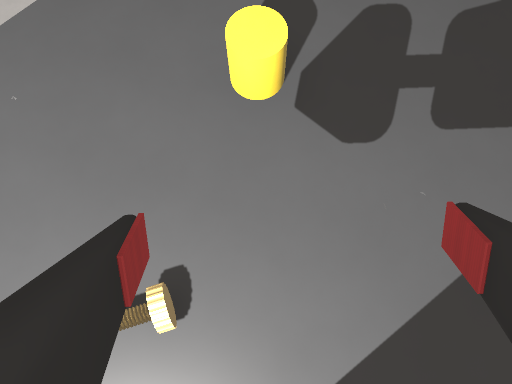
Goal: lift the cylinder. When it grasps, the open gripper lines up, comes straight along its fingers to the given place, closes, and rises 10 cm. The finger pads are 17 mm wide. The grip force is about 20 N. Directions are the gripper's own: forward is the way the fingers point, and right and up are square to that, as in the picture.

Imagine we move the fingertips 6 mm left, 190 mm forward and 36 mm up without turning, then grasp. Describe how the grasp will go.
It's held firmly, and lifts cleanly.

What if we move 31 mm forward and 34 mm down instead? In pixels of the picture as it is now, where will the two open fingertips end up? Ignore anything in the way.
(171, 272) and (407, 264)

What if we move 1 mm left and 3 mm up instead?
(144, 226) and (442, 215)
